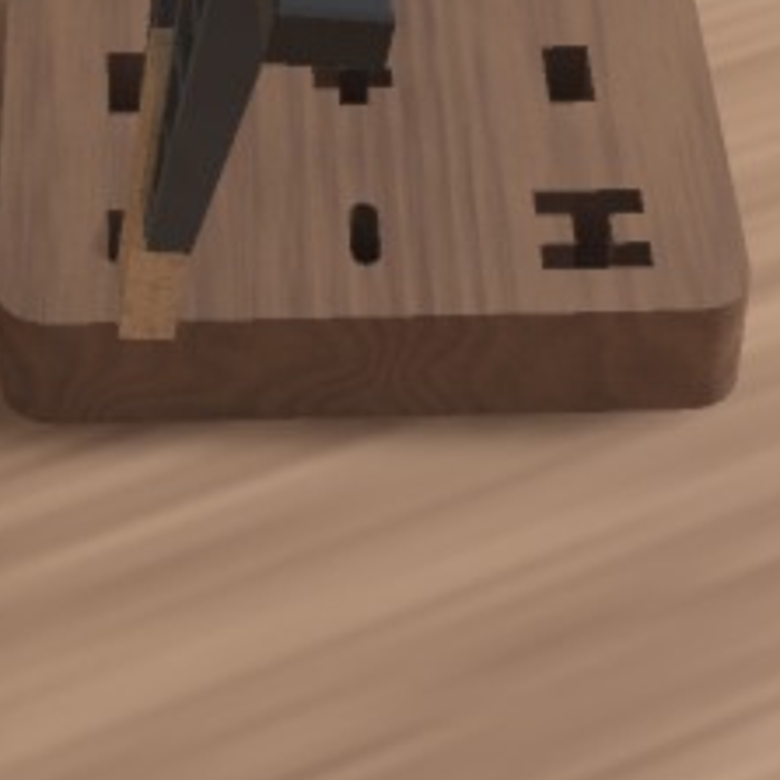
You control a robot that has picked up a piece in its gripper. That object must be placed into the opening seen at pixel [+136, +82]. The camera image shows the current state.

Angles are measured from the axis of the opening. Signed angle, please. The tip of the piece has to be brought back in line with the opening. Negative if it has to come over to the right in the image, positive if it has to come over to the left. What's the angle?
-6.9°
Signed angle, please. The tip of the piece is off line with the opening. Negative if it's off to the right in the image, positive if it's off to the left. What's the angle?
6.9°
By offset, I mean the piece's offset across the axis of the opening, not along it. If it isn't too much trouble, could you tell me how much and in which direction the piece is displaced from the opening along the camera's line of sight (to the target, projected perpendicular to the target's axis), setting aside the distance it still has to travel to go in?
43.8 mm toward the camera
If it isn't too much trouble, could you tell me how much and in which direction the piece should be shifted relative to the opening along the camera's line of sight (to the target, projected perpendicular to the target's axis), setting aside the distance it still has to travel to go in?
43.8 mm away from the camera
